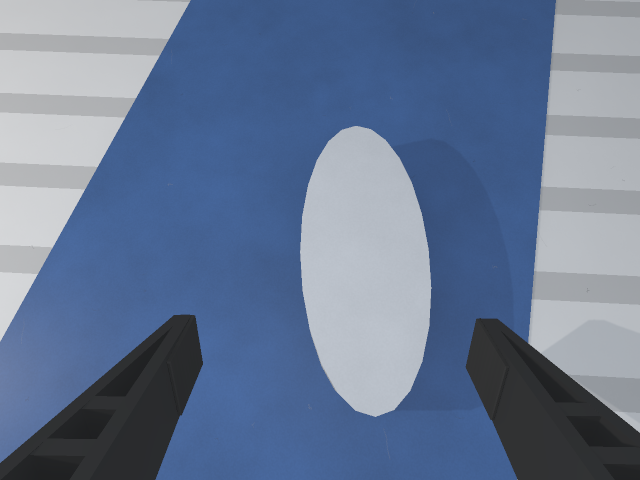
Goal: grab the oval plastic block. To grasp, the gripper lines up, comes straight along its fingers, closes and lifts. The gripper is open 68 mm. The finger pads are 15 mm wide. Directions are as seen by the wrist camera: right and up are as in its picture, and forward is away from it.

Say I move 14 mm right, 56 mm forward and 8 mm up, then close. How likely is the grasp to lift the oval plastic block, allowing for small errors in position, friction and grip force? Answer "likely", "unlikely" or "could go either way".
could go either way

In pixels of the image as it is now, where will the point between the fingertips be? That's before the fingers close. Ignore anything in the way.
(363, 283)

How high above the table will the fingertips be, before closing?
26 mm

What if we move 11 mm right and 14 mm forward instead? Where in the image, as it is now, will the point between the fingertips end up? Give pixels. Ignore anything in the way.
(370, 328)

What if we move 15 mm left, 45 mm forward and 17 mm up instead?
(288, 262)
